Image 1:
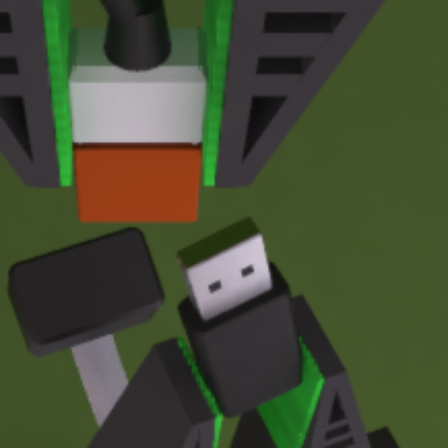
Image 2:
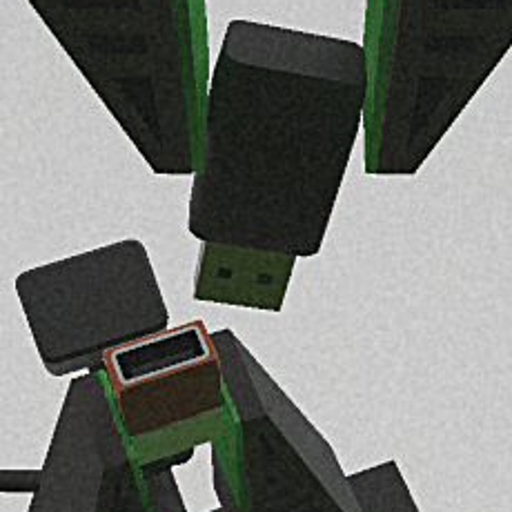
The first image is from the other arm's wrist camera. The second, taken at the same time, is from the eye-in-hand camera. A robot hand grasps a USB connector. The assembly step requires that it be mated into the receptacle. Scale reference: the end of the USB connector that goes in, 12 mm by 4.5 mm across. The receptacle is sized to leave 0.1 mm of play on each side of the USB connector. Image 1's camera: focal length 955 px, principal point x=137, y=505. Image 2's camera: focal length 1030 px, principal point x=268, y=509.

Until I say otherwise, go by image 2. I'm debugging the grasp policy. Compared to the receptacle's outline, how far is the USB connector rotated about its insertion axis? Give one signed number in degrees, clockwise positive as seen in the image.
21.9°
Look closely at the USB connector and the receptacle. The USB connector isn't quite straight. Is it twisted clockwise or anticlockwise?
clockwise
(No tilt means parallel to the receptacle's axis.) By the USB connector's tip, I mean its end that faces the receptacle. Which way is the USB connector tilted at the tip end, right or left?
Left
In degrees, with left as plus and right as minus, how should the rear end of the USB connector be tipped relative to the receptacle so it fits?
+13.4°
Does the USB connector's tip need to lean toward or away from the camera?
It needs to lean away from the camera.
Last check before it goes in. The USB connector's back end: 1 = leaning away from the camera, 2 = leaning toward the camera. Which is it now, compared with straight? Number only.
1
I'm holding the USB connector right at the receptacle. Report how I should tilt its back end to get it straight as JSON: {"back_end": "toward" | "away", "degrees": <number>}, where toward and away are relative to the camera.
{"back_end": "toward", "degrees": 7.8}
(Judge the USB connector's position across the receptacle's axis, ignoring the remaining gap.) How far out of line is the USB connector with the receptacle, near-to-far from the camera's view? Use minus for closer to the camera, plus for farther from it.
+0.9 mm
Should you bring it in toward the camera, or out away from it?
In toward the camera
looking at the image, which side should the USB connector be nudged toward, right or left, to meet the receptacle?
left
